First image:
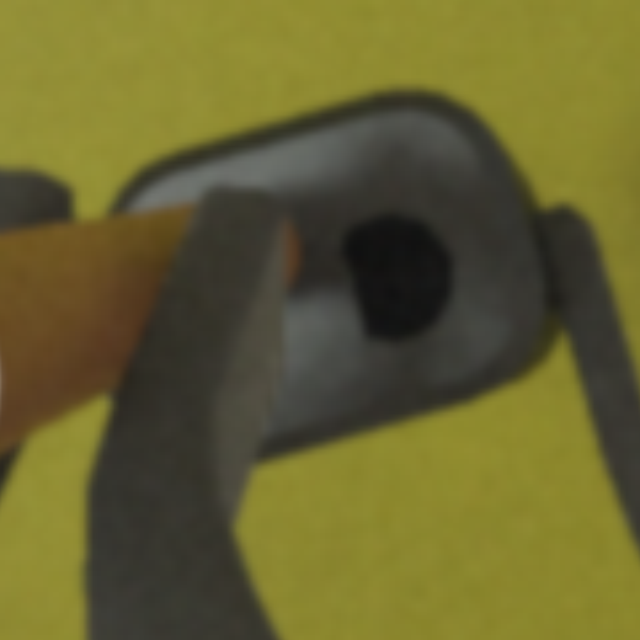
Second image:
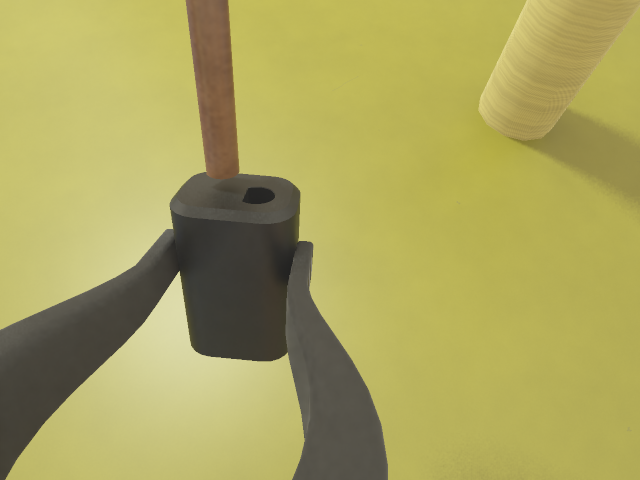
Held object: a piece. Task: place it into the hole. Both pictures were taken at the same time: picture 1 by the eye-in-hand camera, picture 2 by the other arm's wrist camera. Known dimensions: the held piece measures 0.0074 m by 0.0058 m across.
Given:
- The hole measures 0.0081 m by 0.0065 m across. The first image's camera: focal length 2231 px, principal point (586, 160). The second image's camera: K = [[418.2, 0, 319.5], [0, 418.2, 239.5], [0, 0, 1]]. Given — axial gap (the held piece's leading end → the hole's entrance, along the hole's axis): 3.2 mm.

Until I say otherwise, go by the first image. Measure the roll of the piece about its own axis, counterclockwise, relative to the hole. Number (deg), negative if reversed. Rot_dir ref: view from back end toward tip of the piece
-21.1
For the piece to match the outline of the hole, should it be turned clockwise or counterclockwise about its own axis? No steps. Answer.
counterclockwise
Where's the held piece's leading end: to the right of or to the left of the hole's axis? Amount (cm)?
0.9 cm left
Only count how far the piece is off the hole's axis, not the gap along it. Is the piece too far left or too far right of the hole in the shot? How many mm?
Left, 9 mm
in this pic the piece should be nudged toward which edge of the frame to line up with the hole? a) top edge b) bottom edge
b
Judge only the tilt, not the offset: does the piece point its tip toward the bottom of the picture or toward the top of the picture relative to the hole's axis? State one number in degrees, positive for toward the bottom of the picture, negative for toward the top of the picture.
-4.9
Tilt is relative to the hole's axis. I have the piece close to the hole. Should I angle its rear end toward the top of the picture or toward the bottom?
Top
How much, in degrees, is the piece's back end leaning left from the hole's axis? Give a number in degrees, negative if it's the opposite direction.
-1.7
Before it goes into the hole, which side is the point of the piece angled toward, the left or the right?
It's angled toward the left.
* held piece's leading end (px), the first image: (239, 253)
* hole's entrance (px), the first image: (389, 277)
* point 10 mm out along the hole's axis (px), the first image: (370, 273)
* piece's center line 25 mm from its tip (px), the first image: (166, 279)
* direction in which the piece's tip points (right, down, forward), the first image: [-0.01, -0.01, 1.00]
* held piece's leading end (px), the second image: (222, 170)
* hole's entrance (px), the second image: (256, 194)
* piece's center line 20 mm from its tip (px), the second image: (214, 79)
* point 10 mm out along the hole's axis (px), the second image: (255, 151)
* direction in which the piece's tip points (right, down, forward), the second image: [-0.06, 0.78, 0.62]
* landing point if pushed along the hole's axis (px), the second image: (223, 183)
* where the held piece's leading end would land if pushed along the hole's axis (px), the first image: (248, 255)
